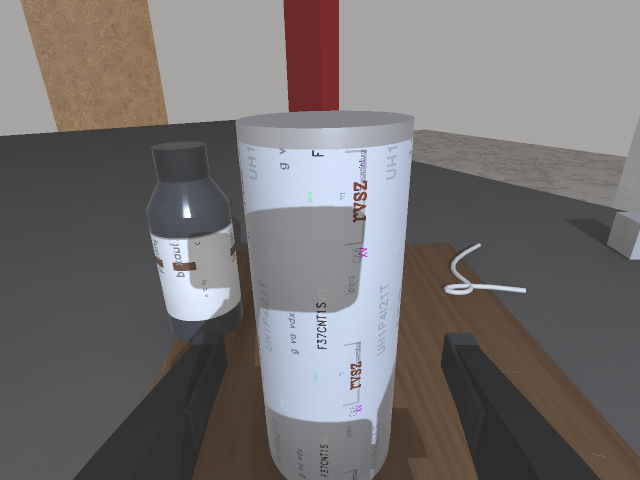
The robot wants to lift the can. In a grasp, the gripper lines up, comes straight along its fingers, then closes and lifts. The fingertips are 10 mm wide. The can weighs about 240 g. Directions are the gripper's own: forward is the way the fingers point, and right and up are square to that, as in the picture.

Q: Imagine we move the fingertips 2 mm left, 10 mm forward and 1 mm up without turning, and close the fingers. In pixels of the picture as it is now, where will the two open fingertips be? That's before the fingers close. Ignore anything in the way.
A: [227, 328] and [427, 328]

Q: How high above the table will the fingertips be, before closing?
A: 69 mm

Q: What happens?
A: It slips out as the fingers close.

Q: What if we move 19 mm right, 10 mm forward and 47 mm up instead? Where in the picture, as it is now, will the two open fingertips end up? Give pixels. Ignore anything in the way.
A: [282, 190] and [521, 187]

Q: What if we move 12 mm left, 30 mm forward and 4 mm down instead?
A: [215, 305] and [386, 305]

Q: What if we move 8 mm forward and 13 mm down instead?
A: [236, 365] and [431, 365]

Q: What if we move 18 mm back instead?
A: [208, 394] and [460, 395]

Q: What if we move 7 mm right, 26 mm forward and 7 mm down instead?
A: [264, 318] and [440, 318]

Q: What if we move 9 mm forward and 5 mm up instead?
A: [231, 319] and [436, 319]

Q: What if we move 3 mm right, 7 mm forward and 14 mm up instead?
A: [236, 299] and [451, 299]

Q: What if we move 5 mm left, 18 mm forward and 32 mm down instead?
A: [236, 383] and [407, 384]
